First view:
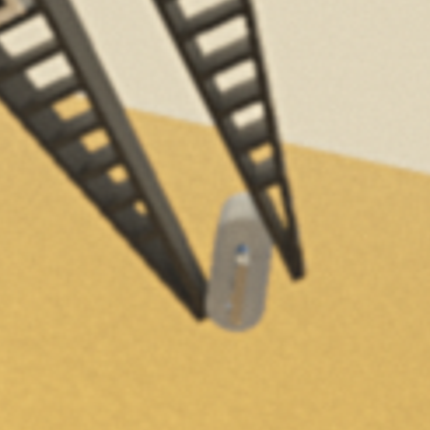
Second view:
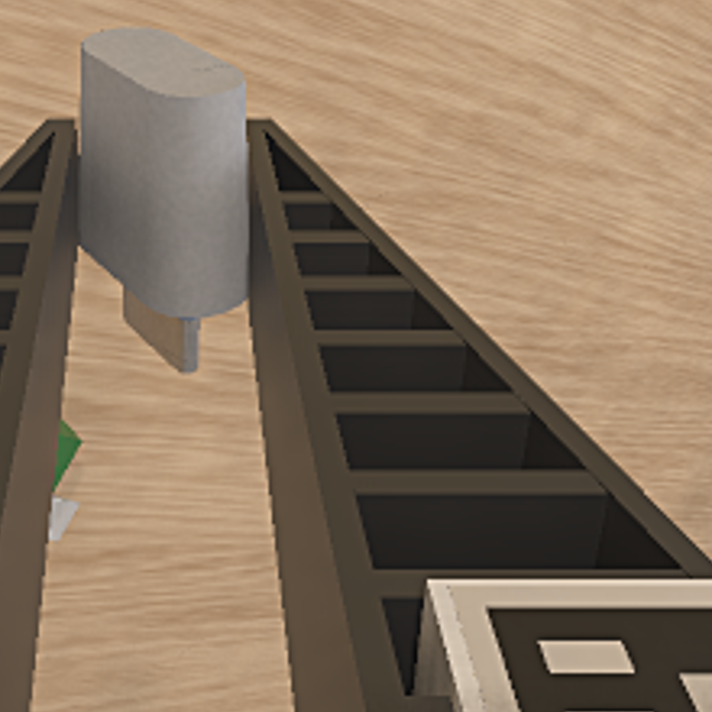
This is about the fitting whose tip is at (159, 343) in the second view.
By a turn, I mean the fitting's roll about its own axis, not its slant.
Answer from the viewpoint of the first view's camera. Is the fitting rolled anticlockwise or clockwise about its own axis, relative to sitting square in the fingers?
clockwise
